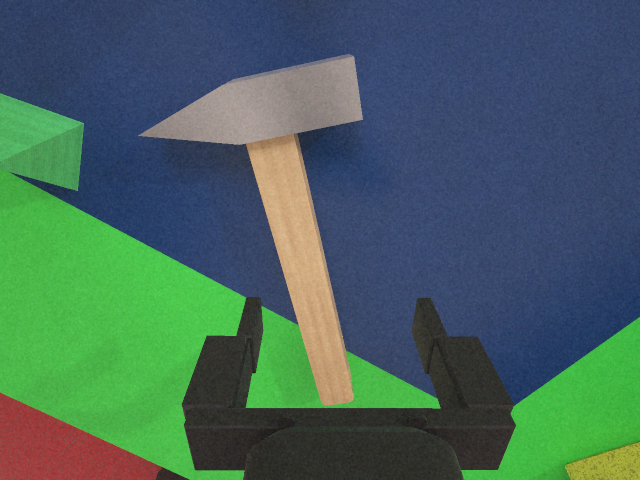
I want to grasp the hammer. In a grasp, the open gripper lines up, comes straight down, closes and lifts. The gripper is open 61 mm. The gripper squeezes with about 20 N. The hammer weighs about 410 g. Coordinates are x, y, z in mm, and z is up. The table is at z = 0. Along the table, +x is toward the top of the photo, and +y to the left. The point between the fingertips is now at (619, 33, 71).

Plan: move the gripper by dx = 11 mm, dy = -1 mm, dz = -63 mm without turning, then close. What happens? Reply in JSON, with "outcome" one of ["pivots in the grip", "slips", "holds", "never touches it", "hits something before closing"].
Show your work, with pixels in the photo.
Open fingertips: (277, 221) and (390, 222)
Their height above the table: 8 mm
Way in: a finger hits the hammer at (266, 215).
Answer: {"outcome": "hits something before closing"}
